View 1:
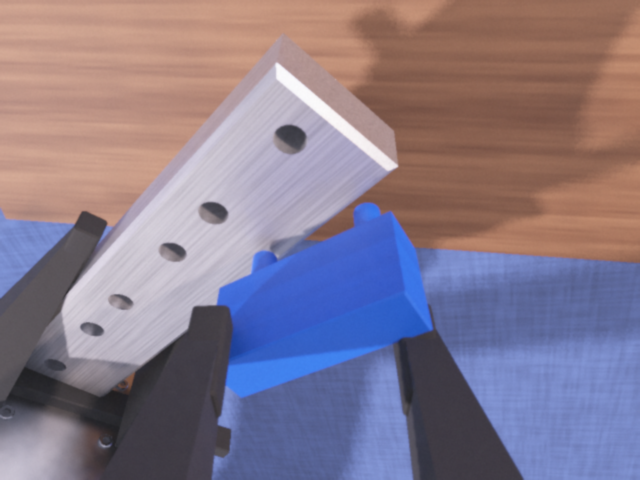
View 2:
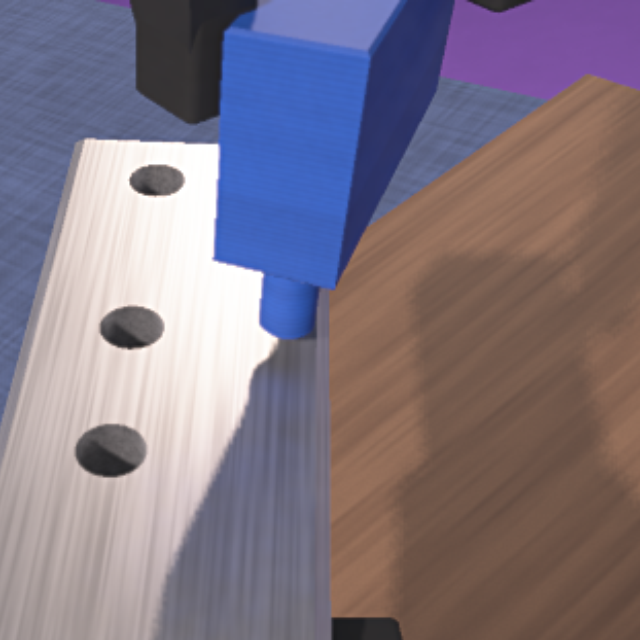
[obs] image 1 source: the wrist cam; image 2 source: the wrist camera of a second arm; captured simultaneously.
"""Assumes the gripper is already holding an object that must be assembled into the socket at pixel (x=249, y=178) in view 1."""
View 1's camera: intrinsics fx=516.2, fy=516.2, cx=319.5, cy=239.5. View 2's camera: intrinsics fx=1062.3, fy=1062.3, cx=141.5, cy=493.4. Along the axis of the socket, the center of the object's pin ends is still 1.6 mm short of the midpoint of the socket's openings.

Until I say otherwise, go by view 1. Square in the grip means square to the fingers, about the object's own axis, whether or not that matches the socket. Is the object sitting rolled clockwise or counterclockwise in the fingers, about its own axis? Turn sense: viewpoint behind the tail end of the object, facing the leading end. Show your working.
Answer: Across its leading end, its midline runs from (255, 262) to (377, 206)
Square in the fingers, that would run from (242, 236) to (385, 235)
So it's rolled about 31° counterclockwise
Final answer: Counterclockwise
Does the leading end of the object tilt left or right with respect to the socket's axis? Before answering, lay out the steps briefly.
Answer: Leading end at (314, 235)
30 mm back along its center line: (314, 333)
If it were straight, that would be at (306, 338)
The difference has a component of 6.3 px right
At about 4.97 px/mm, that's 6.3 / 4.97 = 1.3 mm
Its tail end leans asin(1.3 / 30) = 2° that way, so its leading end points left
Final answer: Left
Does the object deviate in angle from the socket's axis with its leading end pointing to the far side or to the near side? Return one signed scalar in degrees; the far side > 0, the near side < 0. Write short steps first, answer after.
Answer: If it were straight, the object would be seen about 44° from end-on
It's seen about 41° from end-on
Its tail end leans 44 - 41 = 3° to the near side, so its leading end points to the far side
Final answer: 3
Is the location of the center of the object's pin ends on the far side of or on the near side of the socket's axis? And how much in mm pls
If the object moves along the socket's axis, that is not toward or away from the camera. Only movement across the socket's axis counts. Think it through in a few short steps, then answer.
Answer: View 1: leading end at (314, 235), socket at (249, 178)
View 2: leading end at (323, 256), socket at (145, 248)
Let g be the gap along the axis, d the offset away from view 1's camera, and s the offset to the right in view 1
s ≈ 16.8 mm
In view 1 it looks 9.7 mm out along the axis: 0.62 g + 0.78 d - 0.09 s = 9.7
In view 2 it looks -1.3 mm out along the axis: 0.8 g - 0.54 d + 0.27 s = -1.3
Solving: g = 1.6 mm, d = 13.1 mm
Final answer: 13.1 mm to the far side
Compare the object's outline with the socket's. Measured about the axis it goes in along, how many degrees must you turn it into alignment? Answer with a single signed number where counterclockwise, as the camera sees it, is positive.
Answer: +17 degrees
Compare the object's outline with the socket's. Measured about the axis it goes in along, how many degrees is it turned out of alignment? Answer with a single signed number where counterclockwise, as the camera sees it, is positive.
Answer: -17 degrees
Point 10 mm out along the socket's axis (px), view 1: (242, 207)
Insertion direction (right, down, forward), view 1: [0.04, -0.69, 0.72]
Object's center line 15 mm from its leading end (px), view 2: (340, 137)
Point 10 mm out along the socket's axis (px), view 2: (144, 177)
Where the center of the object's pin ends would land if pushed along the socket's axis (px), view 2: (322, 267)
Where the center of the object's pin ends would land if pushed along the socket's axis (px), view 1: (314, 231)
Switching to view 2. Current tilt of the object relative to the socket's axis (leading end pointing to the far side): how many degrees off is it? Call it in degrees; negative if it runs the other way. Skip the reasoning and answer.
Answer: -4
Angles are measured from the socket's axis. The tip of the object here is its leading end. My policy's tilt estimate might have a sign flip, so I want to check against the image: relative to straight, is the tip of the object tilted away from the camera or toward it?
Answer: The tip is tilted toward the camera.
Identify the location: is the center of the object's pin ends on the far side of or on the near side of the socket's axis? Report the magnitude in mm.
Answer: 2.1 mm to the near side
